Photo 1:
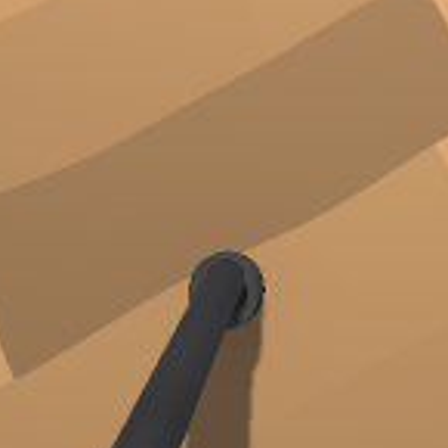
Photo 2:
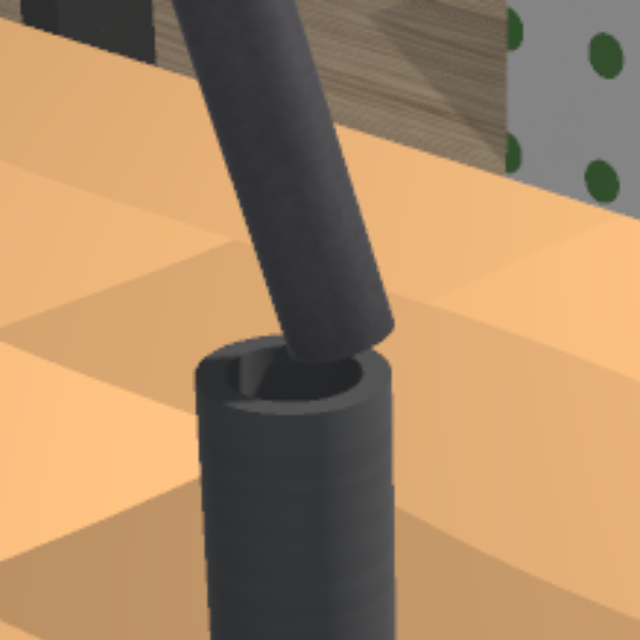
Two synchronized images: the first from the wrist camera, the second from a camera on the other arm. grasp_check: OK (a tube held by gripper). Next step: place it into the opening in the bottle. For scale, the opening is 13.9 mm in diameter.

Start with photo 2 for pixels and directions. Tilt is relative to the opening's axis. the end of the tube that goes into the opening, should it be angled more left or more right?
left
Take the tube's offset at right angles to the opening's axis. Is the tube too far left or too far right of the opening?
right
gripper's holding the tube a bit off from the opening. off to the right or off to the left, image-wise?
to the right
